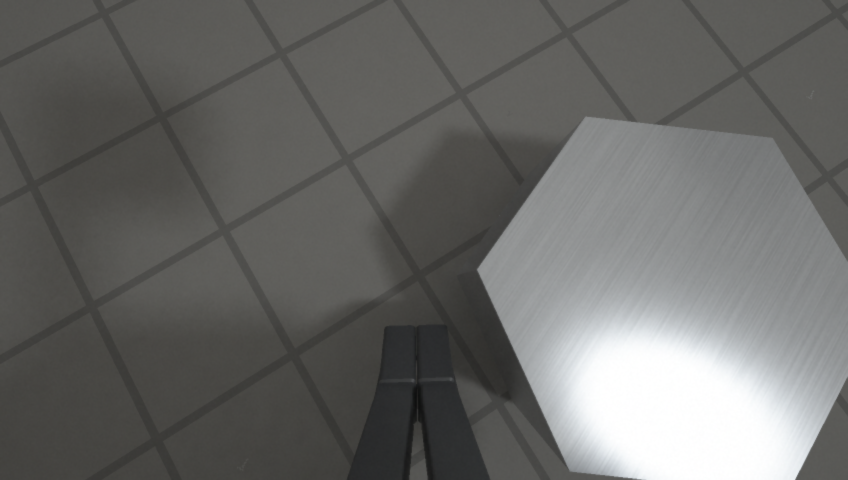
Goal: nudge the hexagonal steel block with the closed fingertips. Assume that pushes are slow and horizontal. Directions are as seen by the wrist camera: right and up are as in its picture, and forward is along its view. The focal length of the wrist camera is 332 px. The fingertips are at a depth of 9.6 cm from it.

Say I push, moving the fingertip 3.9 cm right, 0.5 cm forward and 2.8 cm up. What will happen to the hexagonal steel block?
It slides, and turns clockwise by about 15° (seen from above).

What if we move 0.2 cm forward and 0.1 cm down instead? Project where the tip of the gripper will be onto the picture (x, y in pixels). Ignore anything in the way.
(416, 348)

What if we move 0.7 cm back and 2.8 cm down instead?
(415, 457)
